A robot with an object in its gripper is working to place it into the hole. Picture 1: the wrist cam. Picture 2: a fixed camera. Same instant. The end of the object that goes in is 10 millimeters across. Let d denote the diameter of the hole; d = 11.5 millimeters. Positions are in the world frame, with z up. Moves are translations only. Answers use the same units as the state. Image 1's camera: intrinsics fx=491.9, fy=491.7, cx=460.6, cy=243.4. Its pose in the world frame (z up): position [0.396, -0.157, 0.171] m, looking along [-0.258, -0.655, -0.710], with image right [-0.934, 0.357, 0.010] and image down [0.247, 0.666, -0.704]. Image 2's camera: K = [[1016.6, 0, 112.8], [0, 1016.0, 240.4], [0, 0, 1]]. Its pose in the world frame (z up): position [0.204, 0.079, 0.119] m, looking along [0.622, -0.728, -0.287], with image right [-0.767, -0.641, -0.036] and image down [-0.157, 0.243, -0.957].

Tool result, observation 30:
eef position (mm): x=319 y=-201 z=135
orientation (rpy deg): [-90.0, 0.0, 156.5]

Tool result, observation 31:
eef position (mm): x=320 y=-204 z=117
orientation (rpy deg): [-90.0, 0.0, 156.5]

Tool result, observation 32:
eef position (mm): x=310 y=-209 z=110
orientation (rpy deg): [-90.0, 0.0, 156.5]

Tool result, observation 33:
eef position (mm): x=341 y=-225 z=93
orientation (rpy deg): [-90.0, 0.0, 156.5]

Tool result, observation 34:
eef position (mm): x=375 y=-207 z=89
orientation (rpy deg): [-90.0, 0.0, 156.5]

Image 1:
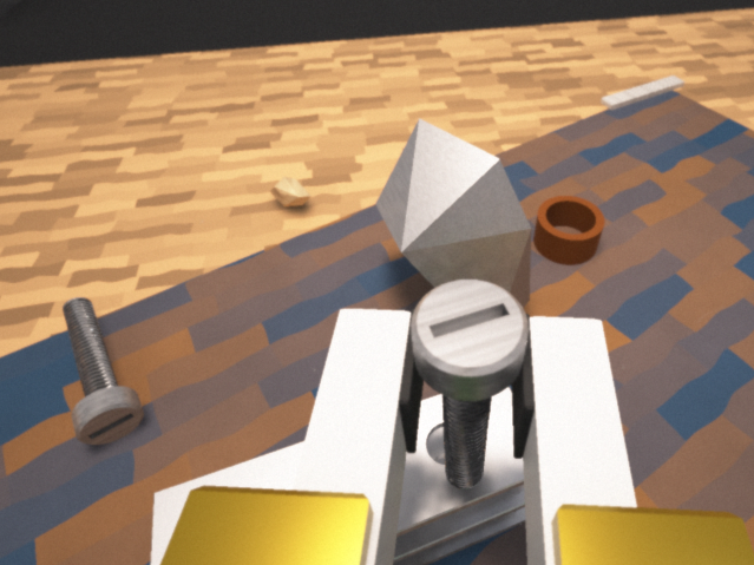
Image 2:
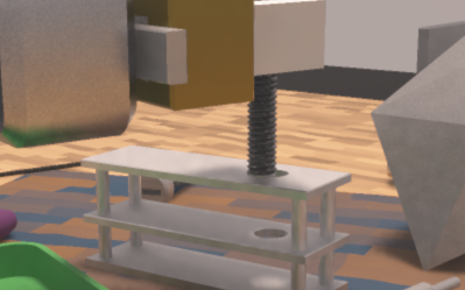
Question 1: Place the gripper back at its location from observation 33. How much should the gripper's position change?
x=-34 y=-18 z=4

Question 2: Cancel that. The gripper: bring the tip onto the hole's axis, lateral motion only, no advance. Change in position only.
x=1 y=-9 z=0

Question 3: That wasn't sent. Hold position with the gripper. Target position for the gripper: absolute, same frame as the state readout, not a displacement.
x=375 y=-207 z=89
